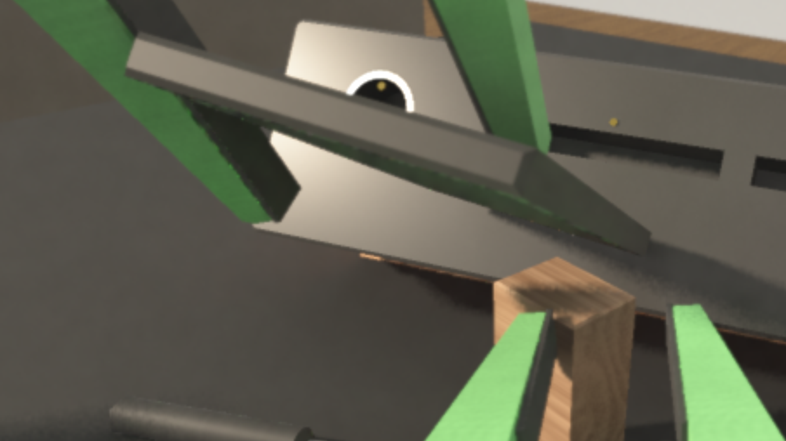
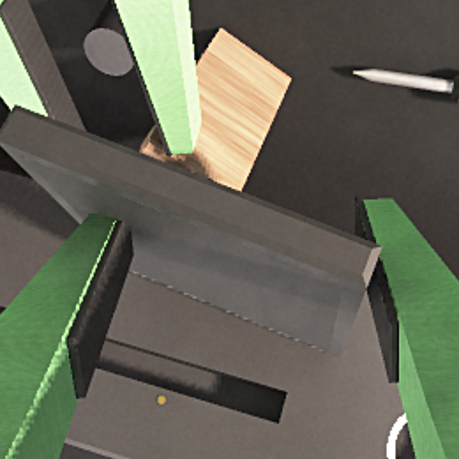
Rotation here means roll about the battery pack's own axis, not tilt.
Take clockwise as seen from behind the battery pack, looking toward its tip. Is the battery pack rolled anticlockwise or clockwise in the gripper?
clockwise
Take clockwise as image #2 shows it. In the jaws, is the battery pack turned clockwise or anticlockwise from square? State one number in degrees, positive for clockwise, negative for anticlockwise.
25
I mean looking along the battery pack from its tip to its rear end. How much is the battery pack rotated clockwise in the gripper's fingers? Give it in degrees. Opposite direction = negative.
-25
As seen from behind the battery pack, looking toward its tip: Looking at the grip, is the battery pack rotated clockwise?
yes
